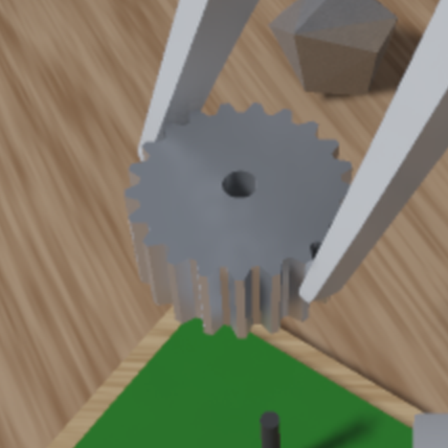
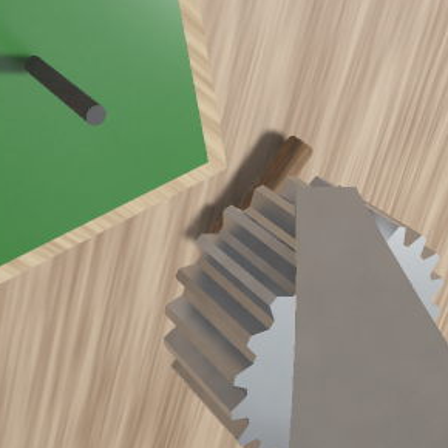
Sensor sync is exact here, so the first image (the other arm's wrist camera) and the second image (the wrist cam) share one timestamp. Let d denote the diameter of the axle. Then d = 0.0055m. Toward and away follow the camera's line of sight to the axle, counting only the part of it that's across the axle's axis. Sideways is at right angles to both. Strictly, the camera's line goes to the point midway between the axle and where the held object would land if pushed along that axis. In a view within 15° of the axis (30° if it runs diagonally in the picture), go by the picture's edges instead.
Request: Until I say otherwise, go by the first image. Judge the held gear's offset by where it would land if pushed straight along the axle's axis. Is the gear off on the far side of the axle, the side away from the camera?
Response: Yes

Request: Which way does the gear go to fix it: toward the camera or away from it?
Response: Toward the camera, 5.2 mm.

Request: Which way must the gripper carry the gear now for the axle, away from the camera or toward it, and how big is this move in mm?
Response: Toward the camera, 5.2 mm.

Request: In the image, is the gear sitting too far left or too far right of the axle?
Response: Left

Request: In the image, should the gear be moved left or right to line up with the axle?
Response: Right

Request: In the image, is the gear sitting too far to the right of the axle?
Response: No
